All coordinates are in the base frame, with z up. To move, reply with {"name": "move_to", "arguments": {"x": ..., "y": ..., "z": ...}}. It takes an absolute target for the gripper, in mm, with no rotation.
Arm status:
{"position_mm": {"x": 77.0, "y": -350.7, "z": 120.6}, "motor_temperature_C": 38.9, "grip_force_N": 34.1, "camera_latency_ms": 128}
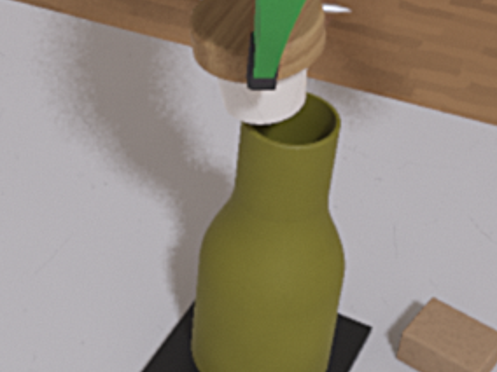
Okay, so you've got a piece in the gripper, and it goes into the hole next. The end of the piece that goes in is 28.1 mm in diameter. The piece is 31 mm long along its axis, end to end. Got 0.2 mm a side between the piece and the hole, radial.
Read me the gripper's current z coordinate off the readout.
120.6
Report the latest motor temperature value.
38.9 C
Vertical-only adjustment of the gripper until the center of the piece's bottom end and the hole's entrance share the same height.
{"name": "move_to", "arguments": {"x": 77.0, "y": -350.7, "z": 110.7}}
